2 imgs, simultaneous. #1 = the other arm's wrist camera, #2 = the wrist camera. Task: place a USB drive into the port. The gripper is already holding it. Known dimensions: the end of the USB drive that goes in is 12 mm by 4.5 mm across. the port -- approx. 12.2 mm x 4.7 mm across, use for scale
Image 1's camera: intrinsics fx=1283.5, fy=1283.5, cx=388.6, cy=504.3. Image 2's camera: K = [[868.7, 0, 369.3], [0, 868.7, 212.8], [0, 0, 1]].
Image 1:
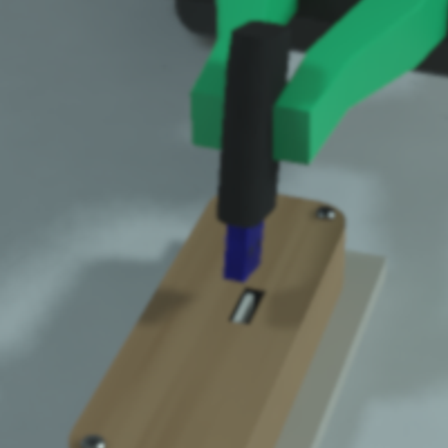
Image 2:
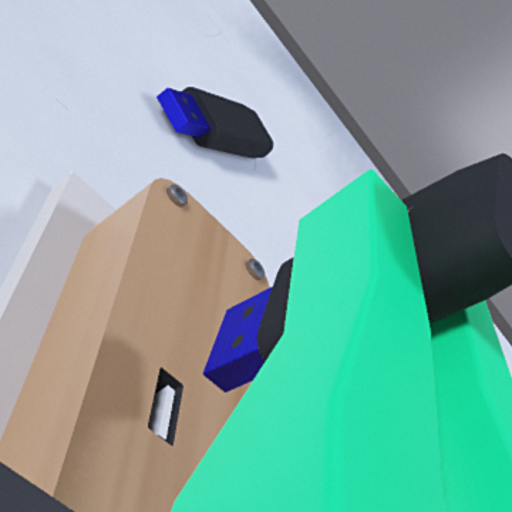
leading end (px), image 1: [241, 272]
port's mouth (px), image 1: [247, 305]
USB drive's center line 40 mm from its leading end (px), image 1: [258, 67]
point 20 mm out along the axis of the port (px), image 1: [245, 223]
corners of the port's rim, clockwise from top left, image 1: [245, 286], [266, 290], [249, 324], [227, 320]
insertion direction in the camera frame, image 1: [-0.06, 0.70, 0.71]
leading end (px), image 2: [225, 350]
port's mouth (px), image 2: [166, 405]
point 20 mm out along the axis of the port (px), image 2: [277, 328]
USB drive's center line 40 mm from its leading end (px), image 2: [465, 235]
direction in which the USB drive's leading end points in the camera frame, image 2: [-0.77, 0.41, 0.49]
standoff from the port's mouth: 10.6 mm
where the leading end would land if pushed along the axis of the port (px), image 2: [169, 389]
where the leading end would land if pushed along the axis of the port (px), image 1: [242, 314]
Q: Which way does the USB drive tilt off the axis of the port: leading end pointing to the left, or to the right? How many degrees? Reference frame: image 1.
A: left, 5°
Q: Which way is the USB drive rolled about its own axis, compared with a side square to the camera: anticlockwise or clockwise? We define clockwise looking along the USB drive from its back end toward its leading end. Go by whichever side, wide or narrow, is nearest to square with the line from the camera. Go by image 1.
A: clockwise
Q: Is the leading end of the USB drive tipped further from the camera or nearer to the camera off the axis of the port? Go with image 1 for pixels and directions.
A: nearer
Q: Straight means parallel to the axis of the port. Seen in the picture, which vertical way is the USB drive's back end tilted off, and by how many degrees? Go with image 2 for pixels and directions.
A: Down, 7°
